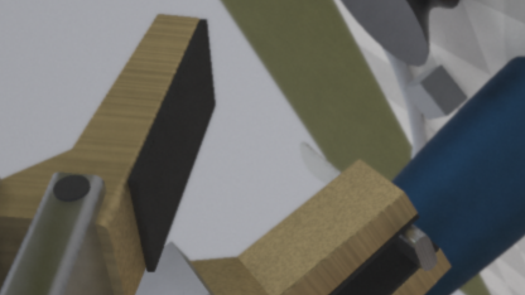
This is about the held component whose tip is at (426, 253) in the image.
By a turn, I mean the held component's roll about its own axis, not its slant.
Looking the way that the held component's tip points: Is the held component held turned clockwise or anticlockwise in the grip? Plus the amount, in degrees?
anticlockwise, 8 degrees

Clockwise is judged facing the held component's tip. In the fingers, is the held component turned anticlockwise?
no

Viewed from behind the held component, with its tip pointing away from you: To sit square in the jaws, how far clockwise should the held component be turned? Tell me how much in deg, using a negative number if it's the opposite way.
8
